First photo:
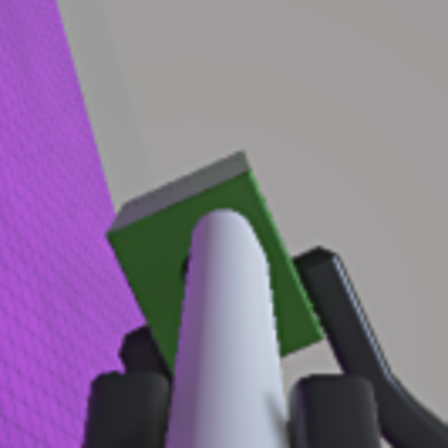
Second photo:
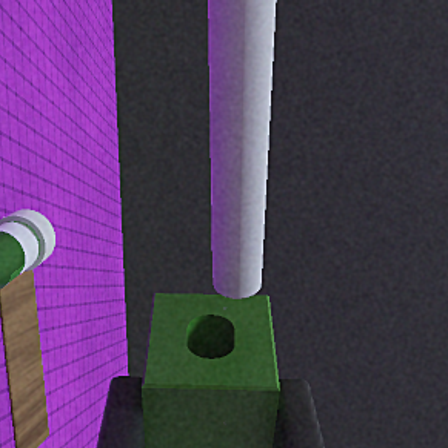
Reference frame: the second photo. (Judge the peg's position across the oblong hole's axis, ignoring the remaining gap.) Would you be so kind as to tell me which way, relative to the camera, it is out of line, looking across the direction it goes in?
Away from the camera

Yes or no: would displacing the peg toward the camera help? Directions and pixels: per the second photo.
Yes

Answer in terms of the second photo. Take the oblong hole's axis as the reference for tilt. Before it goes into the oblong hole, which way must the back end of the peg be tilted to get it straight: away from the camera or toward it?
The back end must be tilted 3.5° away from the camera.

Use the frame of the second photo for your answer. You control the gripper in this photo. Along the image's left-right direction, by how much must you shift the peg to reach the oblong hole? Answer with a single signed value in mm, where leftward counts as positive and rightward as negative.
+3 mm

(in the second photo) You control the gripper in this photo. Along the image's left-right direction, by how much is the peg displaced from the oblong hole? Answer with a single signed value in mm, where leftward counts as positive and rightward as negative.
-3 mm

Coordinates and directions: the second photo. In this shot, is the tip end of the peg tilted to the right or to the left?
It's tilted to the right.
